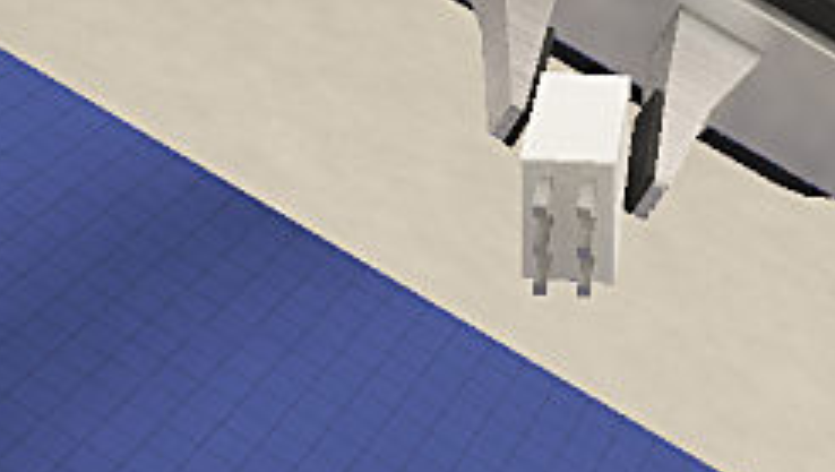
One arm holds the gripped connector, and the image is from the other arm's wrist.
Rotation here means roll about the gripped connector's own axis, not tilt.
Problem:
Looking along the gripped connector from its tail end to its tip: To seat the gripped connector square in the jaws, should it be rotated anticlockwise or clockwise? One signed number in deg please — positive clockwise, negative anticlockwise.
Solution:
-30
